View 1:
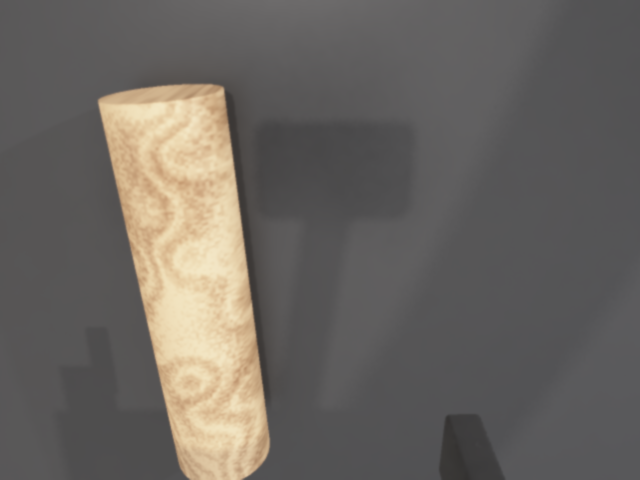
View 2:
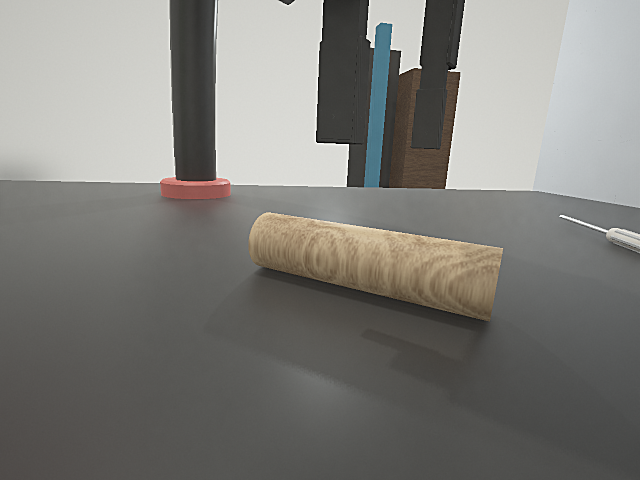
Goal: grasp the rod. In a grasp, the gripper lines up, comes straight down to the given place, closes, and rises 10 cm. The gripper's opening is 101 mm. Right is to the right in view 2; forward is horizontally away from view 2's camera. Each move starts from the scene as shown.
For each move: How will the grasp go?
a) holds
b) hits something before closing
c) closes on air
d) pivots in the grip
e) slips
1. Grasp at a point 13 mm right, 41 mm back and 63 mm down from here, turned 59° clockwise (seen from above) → e
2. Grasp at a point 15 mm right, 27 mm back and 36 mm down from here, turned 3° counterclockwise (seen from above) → c
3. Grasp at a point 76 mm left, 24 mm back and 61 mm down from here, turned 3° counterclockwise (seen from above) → b
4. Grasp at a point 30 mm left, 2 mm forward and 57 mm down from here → a
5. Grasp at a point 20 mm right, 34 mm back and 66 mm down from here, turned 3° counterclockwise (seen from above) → a
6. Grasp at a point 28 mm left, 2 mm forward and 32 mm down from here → c
